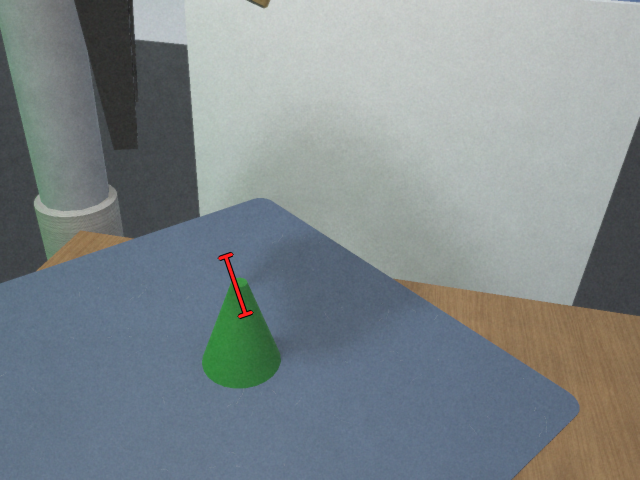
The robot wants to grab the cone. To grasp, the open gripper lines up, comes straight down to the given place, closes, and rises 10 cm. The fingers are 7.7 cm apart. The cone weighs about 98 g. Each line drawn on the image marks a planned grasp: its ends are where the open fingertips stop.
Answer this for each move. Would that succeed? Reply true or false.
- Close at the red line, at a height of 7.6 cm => true
